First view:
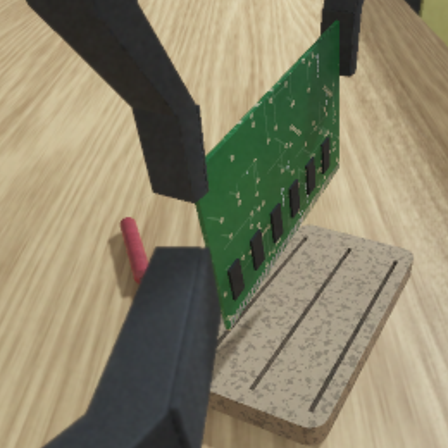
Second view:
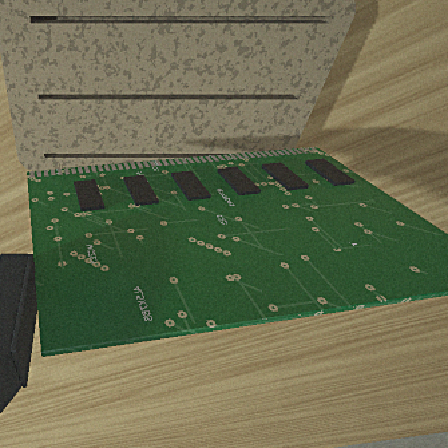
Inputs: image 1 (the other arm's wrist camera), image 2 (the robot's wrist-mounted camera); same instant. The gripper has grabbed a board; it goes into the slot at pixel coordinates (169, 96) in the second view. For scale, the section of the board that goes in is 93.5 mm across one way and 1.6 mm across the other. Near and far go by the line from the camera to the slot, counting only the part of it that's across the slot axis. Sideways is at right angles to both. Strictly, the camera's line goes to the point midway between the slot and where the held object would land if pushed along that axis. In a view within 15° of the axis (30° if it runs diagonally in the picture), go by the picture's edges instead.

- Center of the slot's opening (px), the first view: (308, 308)
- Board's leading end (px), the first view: (290, 238)
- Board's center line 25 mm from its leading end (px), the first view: (285, 184)
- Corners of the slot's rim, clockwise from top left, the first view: (346, 250), (350, 251), (256, 386), (251, 384)
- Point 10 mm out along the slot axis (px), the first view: (308, 289)
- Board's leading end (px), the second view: (178, 160)
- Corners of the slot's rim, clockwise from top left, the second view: (43, 94), (295, 94), (293, 99), (44, 99)
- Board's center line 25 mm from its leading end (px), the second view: (213, 204)
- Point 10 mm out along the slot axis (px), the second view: (173, 107)
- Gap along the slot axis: 31 mm
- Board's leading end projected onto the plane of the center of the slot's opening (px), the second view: (163, 120)
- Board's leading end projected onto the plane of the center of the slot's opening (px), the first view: (290, 301)
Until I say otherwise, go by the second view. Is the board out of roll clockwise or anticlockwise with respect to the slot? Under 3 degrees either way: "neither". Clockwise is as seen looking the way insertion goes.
neither
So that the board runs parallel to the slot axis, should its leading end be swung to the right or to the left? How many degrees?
9 degrees right
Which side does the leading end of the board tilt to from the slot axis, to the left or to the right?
Left
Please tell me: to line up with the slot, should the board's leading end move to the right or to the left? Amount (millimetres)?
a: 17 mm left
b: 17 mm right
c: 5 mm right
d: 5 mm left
c
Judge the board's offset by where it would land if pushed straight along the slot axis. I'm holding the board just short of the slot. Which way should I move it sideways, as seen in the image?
Right.
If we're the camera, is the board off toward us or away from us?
away from us
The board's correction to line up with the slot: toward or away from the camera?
Toward
